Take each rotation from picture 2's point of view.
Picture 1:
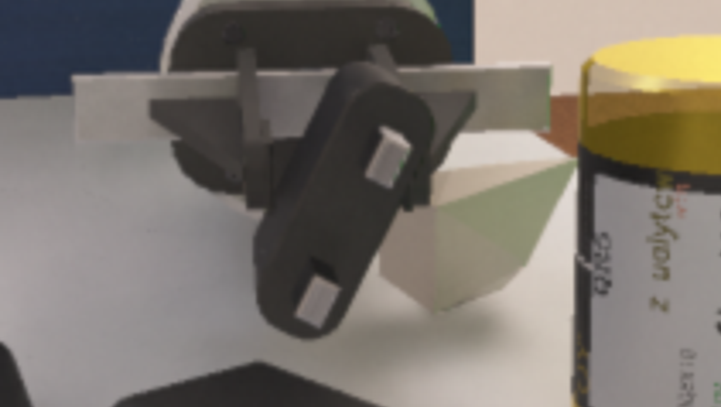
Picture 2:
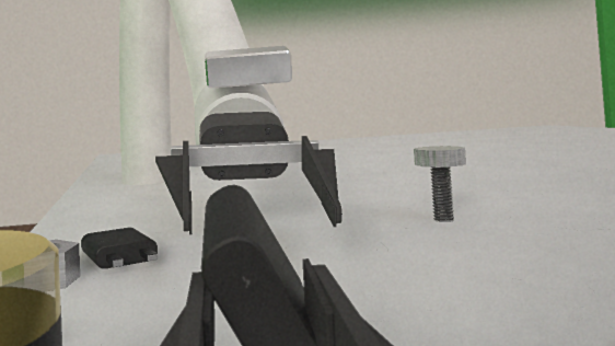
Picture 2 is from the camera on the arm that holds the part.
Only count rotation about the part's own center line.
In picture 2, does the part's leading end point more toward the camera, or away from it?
Away
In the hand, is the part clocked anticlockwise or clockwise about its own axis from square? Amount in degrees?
Anticlockwise, 27.3°
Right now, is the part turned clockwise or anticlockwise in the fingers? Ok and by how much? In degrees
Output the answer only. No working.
Anticlockwise, 27.3°
